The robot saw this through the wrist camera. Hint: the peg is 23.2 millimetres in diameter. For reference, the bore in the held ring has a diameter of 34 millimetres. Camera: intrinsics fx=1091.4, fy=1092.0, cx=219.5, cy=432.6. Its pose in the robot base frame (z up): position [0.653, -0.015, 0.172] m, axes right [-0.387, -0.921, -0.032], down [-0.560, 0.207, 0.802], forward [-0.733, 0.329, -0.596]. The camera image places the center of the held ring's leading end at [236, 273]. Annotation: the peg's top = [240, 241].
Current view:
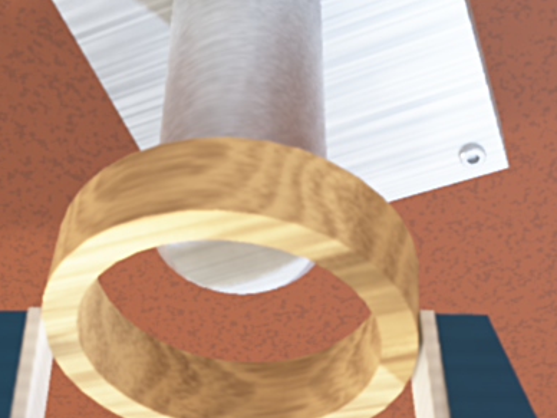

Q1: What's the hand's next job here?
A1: Tilt the held ring's rear end 4 degrees right and 4 degrees to the near side, pivoting on its leading end. Move the held ring 7 mm to the far side. Then push it straight on.

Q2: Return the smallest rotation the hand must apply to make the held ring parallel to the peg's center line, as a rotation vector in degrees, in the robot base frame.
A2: [5, 2, 0]

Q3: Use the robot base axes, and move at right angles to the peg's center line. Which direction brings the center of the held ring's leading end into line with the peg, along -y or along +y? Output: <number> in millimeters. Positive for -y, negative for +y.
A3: -3

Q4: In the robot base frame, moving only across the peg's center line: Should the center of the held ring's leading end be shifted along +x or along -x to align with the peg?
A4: -x

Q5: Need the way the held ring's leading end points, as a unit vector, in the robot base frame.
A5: [0.03, -0.09, -1.00]

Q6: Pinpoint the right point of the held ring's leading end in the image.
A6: [416, 289]

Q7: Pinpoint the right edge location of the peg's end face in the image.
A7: [315, 243]

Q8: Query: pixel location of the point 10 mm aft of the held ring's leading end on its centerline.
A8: [228, 341]

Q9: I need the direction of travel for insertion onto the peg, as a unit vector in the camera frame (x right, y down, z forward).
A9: [0.03, -0.80, 0.60]

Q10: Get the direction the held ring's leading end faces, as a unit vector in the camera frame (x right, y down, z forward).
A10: [0.10, -0.83, 0.54]

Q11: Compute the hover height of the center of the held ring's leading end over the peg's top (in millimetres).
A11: 13

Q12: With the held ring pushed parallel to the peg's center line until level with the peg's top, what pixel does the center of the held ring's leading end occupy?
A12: [239, 199]

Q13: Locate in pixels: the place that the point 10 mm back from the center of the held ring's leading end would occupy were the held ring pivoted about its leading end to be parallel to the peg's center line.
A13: [234, 338]
